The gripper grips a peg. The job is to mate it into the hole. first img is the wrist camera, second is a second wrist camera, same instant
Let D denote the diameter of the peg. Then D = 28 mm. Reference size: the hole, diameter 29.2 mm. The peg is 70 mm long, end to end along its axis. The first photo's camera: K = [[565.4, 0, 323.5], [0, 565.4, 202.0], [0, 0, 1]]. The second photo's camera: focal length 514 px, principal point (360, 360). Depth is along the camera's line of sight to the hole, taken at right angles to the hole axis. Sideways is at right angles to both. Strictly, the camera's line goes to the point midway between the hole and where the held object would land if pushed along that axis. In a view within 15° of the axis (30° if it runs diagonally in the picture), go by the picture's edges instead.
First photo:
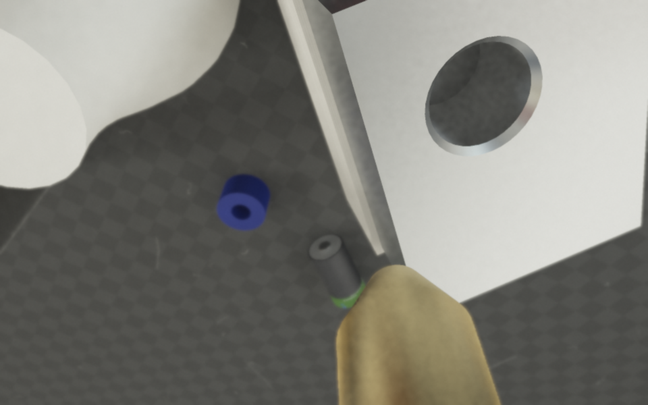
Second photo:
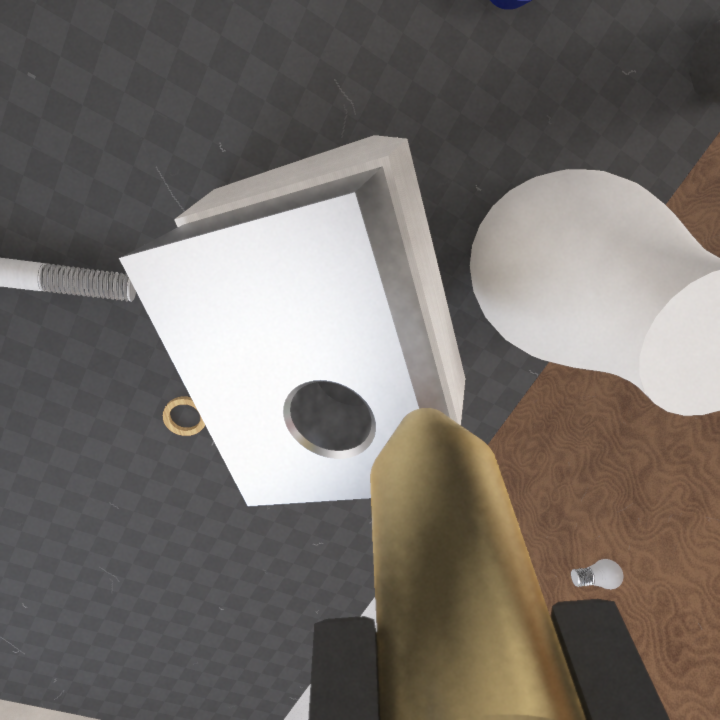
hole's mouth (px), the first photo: (484, 99)
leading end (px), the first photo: (395, 286)
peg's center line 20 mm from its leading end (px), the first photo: (407, 353)
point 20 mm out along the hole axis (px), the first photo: (526, 133)
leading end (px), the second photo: (424, 427)
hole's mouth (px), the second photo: (328, 421)
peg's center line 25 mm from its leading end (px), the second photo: (439, 505)
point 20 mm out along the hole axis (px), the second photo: (310, 459)
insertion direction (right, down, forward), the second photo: [0.22, -0.49, 0.84]
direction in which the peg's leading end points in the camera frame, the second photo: [-0.01, -0.53, 0.85]
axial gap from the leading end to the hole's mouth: 32.8 mm
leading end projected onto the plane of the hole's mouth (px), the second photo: (437, 362)
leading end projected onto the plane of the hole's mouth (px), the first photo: (352, 208)
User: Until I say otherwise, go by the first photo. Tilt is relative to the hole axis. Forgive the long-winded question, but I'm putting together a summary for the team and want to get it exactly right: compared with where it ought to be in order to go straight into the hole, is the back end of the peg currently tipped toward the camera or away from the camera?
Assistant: Toward
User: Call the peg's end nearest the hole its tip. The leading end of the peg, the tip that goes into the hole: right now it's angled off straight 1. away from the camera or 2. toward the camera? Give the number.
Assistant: 1
